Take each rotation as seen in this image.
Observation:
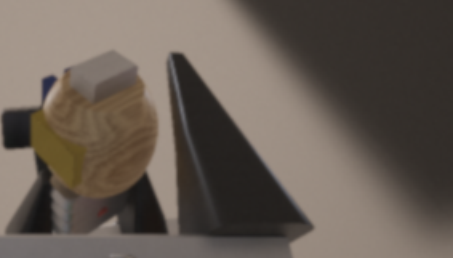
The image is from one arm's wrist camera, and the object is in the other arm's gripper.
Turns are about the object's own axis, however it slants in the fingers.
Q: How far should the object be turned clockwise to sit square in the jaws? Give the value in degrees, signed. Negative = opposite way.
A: 29
